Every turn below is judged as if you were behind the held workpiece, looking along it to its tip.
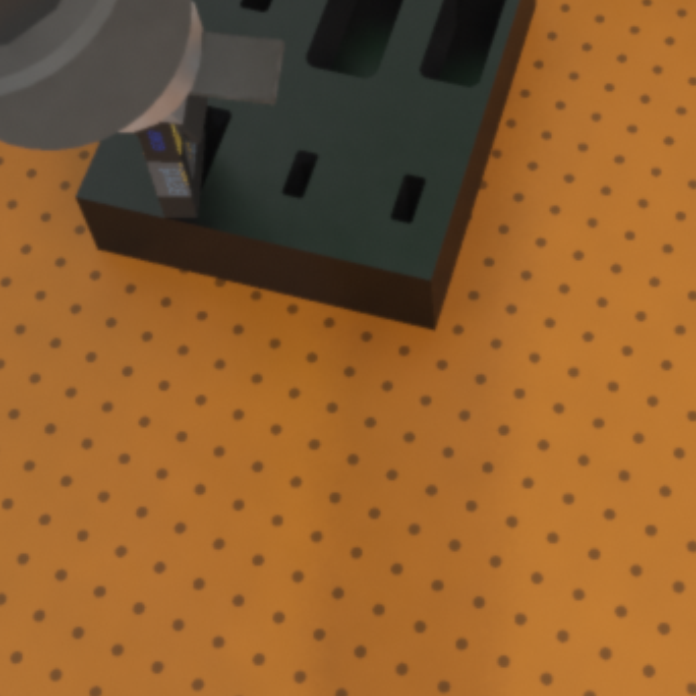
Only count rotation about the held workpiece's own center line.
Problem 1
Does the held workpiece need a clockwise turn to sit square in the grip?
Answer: Yes
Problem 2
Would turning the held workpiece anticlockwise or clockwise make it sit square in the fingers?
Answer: Clockwise
